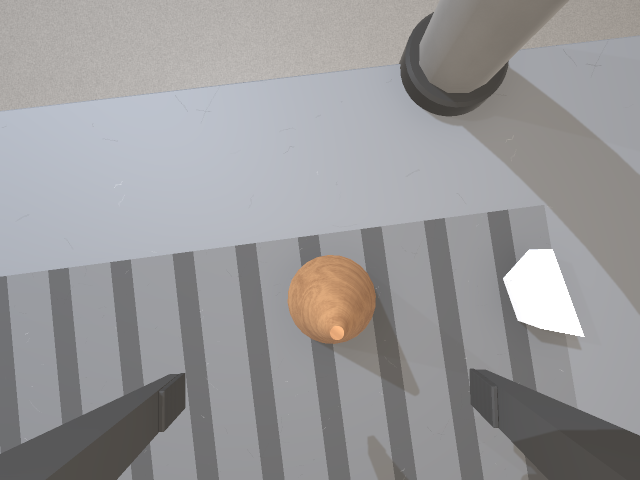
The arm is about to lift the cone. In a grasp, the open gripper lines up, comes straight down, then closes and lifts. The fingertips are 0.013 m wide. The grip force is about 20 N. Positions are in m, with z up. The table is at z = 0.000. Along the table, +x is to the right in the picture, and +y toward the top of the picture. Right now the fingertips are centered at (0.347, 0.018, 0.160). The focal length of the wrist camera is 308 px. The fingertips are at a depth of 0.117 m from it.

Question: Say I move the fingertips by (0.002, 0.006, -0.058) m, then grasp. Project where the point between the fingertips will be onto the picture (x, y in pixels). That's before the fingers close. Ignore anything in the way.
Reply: (329, 332)

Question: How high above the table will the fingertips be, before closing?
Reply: 0.103 m

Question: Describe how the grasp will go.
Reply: It's held firmly, and lifts cleanly.
